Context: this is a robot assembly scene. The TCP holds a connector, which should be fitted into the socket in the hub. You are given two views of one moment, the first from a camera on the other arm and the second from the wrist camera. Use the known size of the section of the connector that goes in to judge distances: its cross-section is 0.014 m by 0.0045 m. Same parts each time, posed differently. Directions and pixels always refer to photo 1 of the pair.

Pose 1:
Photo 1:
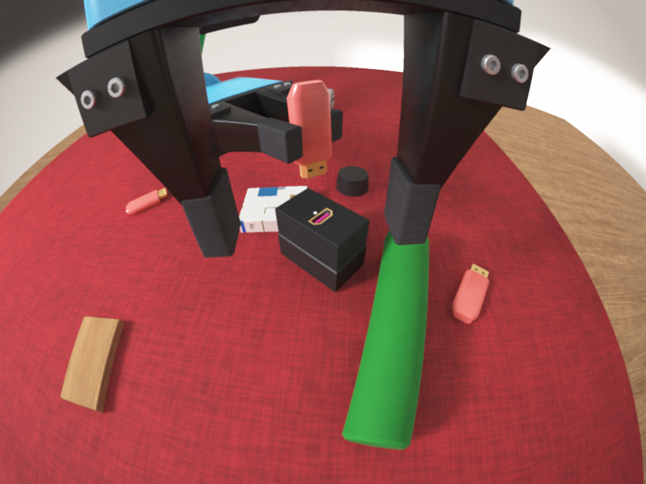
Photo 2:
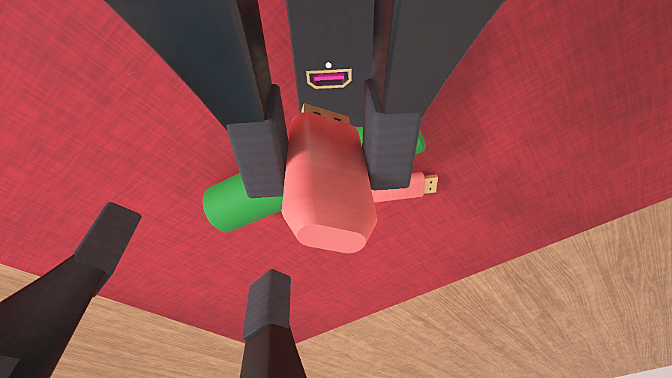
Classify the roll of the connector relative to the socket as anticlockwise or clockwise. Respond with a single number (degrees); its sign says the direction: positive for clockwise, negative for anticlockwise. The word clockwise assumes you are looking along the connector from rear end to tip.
22.1
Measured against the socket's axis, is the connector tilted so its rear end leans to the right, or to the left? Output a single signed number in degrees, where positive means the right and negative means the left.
-2.6
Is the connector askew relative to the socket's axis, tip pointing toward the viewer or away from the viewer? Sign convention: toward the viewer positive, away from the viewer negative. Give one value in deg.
2.3
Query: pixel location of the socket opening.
[322, 216]
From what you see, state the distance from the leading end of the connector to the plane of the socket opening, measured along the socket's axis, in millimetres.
29.3 mm

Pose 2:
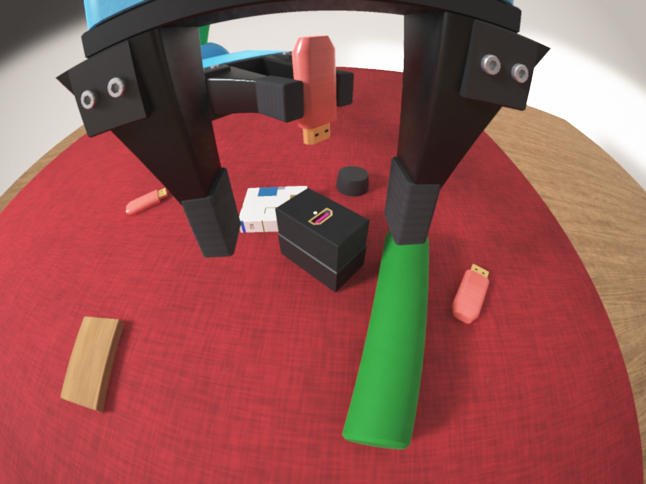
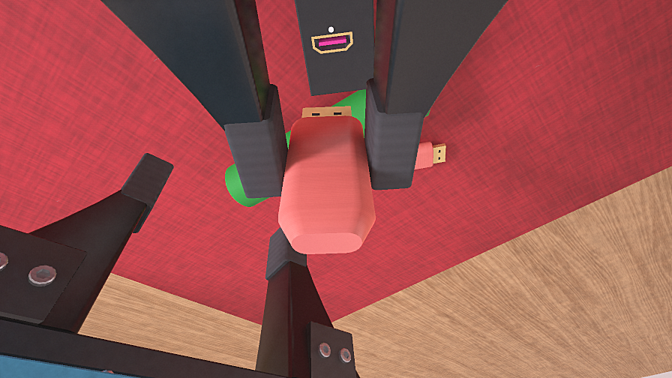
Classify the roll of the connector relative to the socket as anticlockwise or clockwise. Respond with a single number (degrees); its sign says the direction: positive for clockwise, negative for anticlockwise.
4.2
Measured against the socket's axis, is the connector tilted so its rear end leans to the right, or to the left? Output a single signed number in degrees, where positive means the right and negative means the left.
-1.7
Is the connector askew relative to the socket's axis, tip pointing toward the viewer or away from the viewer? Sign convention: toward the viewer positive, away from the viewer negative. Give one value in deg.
-1.1
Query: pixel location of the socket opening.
[322, 216]
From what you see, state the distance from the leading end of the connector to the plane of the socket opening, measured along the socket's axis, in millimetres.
50.8 mm
